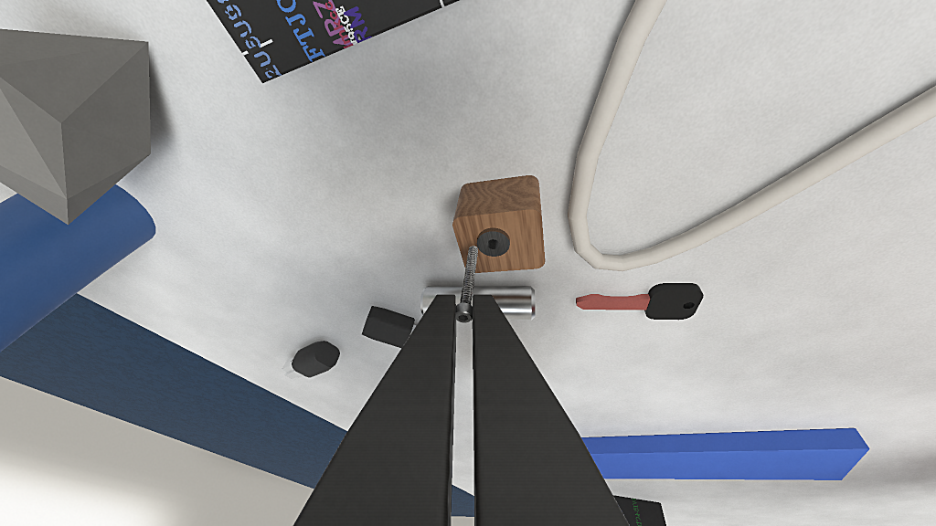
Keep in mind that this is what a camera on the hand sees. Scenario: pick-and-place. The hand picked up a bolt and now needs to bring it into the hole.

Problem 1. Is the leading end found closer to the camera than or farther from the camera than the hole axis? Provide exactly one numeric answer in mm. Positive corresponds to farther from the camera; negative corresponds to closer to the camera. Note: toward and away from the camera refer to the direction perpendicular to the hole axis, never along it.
2.7
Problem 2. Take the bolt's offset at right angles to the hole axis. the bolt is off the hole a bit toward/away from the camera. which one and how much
away, 2.7 mm
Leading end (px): [473, 249]
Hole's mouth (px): [493, 244]
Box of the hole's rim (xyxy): [486, 239, 499, 249]
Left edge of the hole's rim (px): [486, 243]
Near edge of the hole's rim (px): [493, 239]
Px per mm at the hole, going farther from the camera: 2.5
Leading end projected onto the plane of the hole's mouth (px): [473, 248]
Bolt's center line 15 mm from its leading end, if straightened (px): [468, 285]
